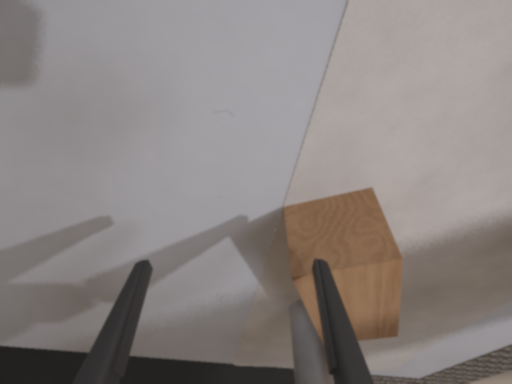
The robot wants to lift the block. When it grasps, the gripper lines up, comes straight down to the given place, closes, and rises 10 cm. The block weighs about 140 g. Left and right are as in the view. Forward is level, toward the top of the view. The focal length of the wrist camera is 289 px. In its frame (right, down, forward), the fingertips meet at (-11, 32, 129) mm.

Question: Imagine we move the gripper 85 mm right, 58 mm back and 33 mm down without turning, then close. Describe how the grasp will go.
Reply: A finger hits the block on the way in.

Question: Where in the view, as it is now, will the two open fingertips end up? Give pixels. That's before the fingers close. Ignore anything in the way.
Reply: (313, 266) and (420, 265)
